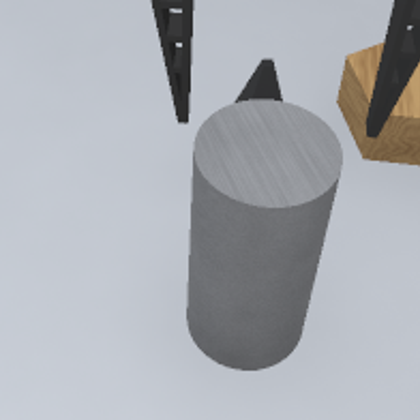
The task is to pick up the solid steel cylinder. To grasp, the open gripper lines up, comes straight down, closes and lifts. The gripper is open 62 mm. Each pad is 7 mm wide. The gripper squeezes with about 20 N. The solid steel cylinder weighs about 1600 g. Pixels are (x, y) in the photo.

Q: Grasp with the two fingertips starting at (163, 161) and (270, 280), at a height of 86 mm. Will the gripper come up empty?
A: Yes
